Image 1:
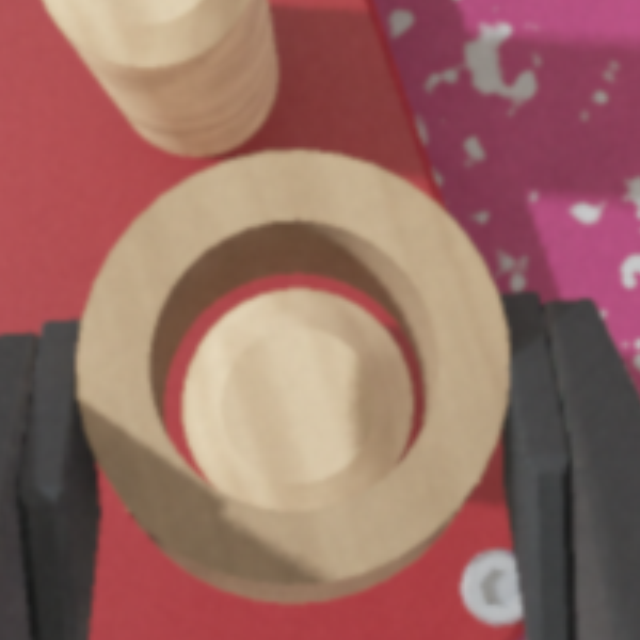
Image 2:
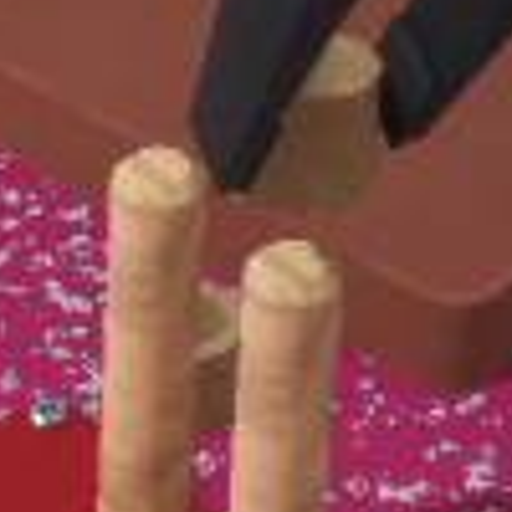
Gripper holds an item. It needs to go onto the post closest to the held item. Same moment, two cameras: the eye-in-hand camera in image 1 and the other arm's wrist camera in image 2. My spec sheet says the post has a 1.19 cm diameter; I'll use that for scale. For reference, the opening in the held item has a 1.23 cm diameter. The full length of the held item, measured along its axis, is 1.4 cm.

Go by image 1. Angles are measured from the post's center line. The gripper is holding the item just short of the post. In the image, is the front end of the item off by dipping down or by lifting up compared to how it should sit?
down
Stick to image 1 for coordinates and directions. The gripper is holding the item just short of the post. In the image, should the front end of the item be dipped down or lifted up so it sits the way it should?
up
